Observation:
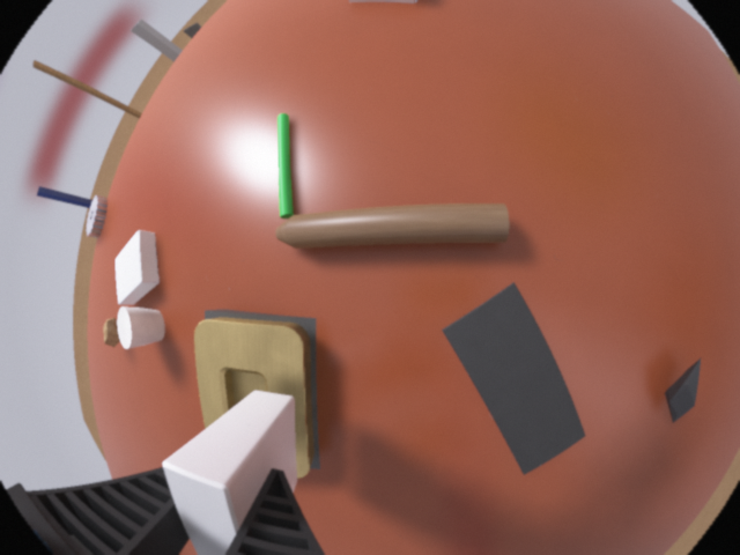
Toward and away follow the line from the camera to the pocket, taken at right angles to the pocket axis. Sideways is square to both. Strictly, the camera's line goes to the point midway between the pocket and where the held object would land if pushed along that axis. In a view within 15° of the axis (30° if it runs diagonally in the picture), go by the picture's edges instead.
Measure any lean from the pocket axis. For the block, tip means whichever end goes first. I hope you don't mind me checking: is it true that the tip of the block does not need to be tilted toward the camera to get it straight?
No

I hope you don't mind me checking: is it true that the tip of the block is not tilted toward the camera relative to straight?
Yes

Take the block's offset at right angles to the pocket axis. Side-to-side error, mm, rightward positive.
15.1 mm

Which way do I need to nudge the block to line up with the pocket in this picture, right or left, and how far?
Left, 15.1 mm

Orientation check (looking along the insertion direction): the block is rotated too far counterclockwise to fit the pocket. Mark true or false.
False

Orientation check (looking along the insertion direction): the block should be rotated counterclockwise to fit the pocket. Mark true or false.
True

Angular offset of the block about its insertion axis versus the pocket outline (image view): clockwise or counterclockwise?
clockwise
